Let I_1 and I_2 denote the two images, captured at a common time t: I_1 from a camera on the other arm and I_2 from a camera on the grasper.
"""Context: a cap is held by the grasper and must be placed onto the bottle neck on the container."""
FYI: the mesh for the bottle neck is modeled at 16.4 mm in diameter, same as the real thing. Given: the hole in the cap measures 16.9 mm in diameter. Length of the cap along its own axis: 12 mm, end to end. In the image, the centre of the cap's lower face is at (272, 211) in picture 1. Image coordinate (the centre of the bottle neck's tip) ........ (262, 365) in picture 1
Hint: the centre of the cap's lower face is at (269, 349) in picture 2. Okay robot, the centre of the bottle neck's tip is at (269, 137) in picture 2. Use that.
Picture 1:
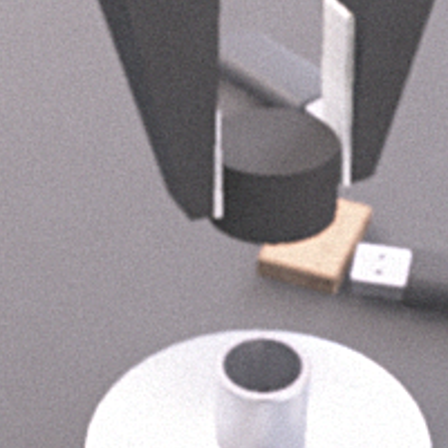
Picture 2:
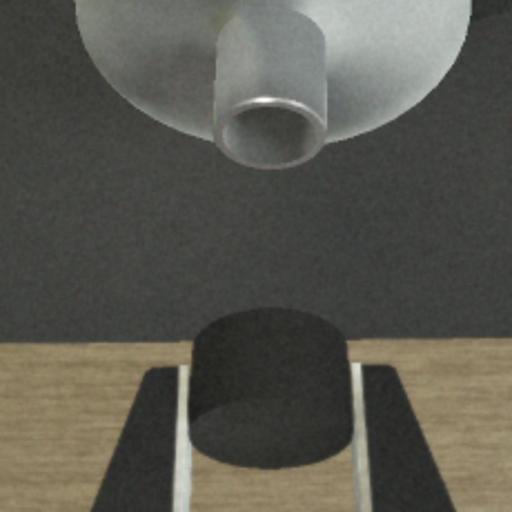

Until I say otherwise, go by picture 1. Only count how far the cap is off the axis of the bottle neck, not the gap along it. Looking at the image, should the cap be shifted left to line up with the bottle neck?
Yes
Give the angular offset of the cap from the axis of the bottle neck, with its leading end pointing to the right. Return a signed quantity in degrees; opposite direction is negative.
2
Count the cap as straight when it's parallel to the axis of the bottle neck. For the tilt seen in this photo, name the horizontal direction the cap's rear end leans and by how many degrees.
Left, 2°
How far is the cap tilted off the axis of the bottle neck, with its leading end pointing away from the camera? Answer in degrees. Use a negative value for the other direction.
-7
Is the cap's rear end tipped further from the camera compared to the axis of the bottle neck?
Yes
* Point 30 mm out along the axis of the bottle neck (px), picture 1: (266, 224)
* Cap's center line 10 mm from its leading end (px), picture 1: (271, 153)
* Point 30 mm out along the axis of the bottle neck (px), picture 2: (266, 328)
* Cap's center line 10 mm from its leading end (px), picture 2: (270, 420)
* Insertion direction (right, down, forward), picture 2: [0.02, -0.91, 0.42]
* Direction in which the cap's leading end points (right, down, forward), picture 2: [-0.01, -0.84, 0.54]
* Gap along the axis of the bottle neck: 3.28 cm
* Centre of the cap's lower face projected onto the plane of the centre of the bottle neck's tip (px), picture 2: (273, 139)
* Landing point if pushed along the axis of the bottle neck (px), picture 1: (267, 366)
